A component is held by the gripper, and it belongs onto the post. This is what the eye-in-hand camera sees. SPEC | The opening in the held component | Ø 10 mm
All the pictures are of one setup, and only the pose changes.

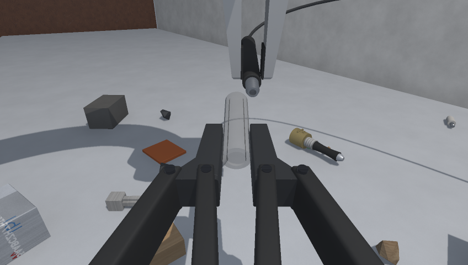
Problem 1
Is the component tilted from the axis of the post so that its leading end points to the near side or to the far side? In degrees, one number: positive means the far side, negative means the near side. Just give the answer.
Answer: 0
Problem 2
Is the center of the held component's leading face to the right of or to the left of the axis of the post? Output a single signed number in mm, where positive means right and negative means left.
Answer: -11.3
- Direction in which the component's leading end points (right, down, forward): [0.00, -0.63, 0.78]
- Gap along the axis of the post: 3.4 mm

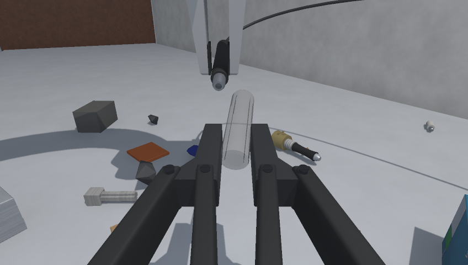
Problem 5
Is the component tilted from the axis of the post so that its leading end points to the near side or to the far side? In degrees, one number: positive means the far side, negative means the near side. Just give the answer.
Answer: -7
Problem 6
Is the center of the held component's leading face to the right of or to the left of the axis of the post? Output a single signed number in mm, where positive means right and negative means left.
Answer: +17.3
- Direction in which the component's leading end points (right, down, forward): [0.10, -0.66, 0.74]
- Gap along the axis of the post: 17.1 mm
